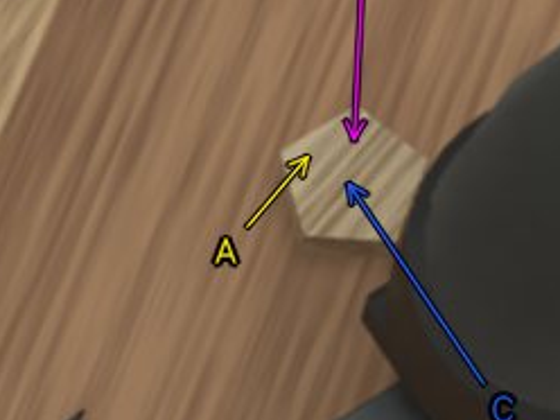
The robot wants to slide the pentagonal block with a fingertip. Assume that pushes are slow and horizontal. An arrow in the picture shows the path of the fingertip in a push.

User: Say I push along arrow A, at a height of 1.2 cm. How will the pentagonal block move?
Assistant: It slides, and turns clockwise by about 35° (seen from above).
